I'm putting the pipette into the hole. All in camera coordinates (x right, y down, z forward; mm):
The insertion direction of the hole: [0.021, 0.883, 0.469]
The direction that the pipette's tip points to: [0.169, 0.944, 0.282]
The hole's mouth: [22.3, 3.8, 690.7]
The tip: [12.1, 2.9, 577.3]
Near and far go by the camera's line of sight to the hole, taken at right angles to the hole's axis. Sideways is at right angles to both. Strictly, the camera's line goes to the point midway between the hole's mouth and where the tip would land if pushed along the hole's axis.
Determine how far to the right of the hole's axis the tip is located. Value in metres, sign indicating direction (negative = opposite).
-0.007
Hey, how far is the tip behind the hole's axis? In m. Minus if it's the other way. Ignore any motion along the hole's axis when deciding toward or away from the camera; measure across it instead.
-0.100
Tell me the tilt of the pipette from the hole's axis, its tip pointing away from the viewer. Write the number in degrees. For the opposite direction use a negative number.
-11
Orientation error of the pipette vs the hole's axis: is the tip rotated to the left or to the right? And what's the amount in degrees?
Right, 9 deg
